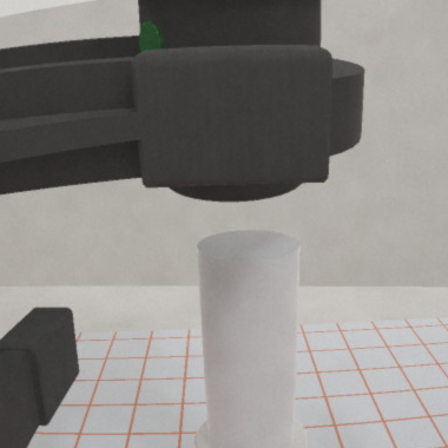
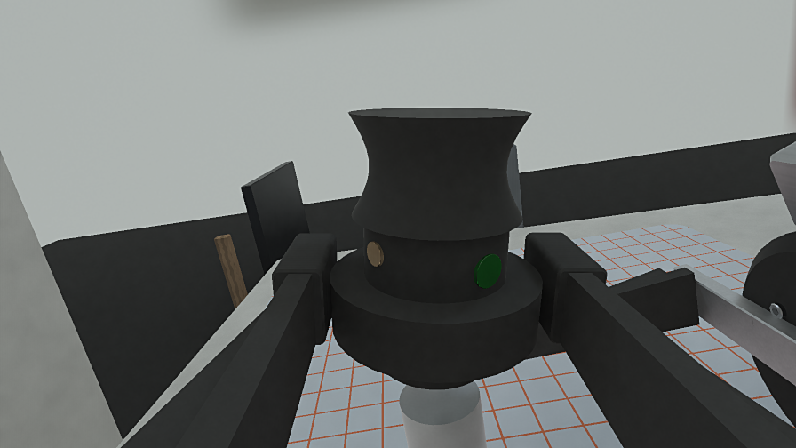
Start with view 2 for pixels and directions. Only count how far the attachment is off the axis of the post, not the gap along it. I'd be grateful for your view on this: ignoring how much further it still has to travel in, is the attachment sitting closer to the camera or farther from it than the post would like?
closer

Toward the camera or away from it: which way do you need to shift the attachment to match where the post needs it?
Away

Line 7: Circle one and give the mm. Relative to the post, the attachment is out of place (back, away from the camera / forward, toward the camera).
Forward, toward the camera, 2.5 mm

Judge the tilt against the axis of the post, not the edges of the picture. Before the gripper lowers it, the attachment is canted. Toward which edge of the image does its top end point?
Right
